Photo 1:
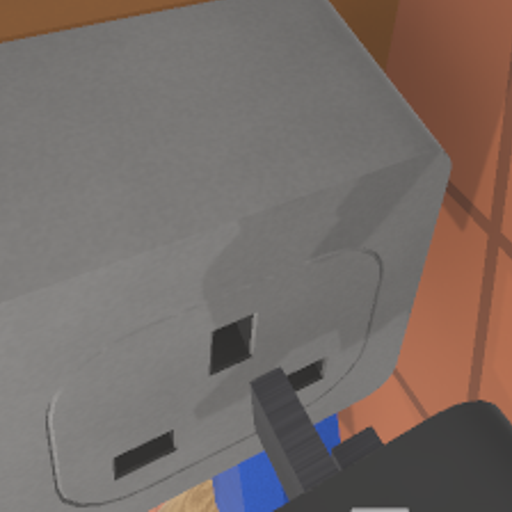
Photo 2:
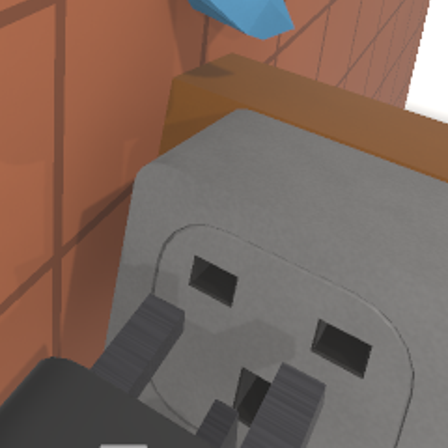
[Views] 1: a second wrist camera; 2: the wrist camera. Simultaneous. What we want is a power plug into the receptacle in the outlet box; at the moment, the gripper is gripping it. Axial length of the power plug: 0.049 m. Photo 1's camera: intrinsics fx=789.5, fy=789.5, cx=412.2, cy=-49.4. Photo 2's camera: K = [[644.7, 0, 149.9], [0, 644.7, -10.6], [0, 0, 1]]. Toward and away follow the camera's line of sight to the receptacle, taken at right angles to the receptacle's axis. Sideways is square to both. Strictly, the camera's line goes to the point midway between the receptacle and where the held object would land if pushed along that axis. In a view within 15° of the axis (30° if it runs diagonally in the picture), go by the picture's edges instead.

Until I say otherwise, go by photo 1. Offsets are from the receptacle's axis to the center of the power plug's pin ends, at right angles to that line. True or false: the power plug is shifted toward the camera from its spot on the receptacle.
False

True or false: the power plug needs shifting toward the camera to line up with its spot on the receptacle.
True

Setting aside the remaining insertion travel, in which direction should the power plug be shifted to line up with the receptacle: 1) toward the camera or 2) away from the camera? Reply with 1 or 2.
1

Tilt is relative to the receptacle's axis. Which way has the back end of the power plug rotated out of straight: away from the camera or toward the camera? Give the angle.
Toward the camera, 13.5°

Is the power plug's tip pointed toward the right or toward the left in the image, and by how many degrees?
Toward the left, 3.0°

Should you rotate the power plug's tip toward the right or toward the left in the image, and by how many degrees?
Toward the right, 3.0°

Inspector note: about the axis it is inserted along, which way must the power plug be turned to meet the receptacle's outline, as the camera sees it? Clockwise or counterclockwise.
clockwise

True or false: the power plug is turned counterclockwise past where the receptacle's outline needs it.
True

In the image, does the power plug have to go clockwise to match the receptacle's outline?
Yes.

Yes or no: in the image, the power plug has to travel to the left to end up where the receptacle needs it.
Yes

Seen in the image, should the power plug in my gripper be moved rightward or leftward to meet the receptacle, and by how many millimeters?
Leftward, 1.6 mm
